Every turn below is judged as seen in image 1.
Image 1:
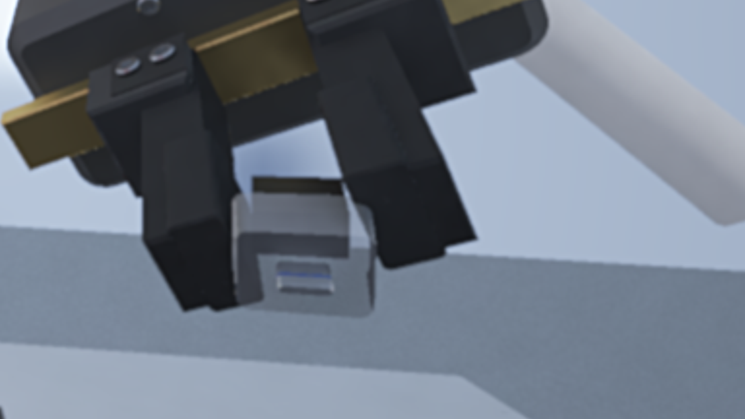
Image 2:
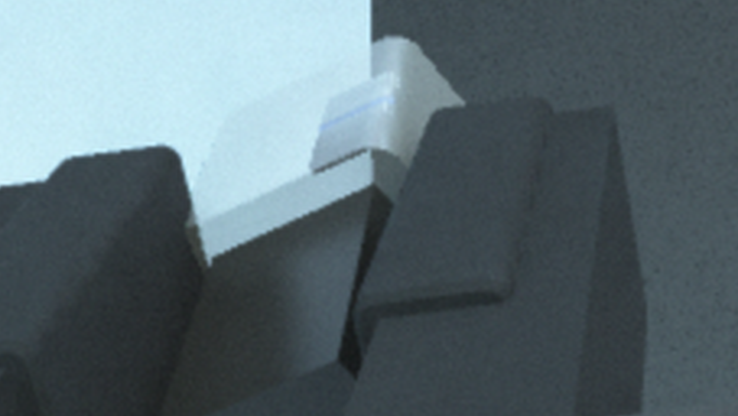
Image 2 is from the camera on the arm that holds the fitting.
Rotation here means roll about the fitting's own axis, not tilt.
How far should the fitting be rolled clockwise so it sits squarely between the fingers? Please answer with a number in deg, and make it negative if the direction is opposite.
-21
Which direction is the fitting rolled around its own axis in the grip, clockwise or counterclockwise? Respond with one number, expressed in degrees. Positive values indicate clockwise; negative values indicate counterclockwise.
+21
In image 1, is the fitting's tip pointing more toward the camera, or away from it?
Toward
